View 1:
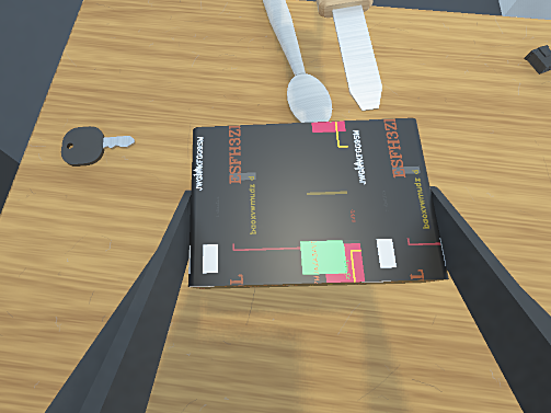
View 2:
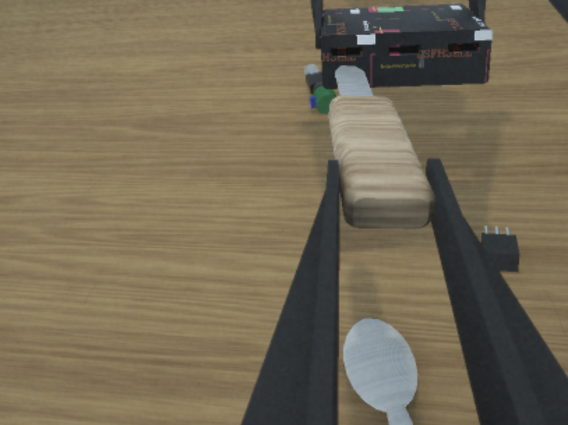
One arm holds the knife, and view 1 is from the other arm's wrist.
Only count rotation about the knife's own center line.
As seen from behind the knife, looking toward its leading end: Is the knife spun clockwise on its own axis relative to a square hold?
yes
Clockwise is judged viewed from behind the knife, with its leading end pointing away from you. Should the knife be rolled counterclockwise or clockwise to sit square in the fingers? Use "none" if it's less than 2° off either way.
counterclockwise
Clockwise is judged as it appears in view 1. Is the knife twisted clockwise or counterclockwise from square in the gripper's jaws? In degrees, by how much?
counterclockwise, 5°
